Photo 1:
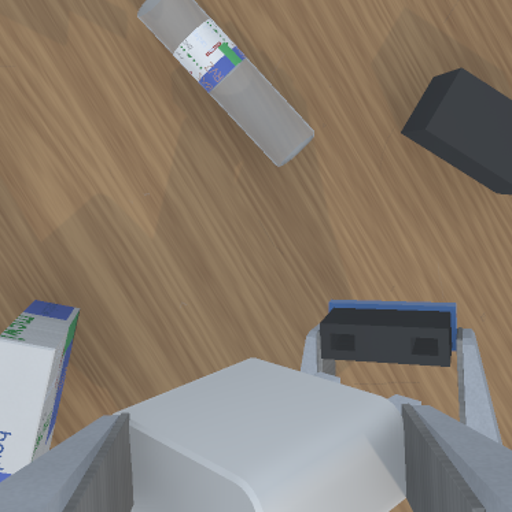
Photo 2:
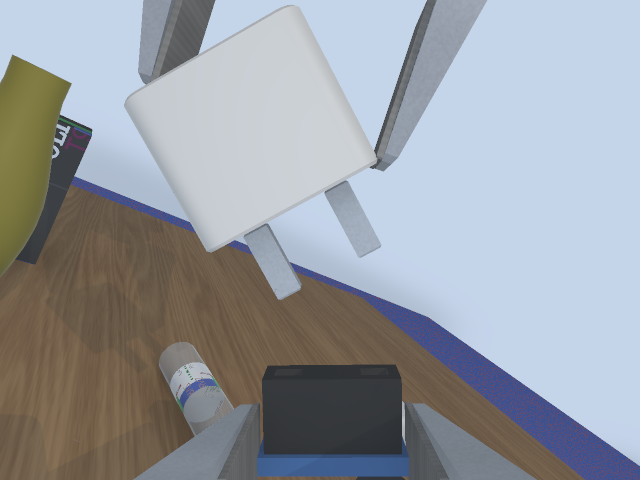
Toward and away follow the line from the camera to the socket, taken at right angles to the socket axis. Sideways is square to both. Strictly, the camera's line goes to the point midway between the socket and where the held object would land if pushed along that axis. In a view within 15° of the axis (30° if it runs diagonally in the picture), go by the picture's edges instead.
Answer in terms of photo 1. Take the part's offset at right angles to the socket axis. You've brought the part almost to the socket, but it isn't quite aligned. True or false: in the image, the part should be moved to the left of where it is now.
True
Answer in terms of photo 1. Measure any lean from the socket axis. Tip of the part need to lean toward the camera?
No
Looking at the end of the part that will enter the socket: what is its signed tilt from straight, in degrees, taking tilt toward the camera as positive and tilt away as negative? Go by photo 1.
15°
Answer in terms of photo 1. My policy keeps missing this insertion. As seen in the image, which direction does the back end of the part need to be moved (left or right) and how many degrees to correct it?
Right, 23 degrees
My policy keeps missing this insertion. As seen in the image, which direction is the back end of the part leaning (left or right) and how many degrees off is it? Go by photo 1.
Left, 23 degrees
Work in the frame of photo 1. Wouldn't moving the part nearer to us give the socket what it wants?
Yes
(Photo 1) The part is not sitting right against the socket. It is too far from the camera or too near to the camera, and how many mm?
Too far from the camera, by 3.5 mm.
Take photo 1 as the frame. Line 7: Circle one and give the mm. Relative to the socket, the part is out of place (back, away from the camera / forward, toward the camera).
Back, away from the camera, 3.5 mm
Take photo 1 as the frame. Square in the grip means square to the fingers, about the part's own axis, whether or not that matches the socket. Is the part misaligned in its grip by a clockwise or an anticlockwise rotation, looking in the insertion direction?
Anticlockwise
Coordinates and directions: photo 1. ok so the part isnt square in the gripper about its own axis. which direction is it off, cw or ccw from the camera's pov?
ccw
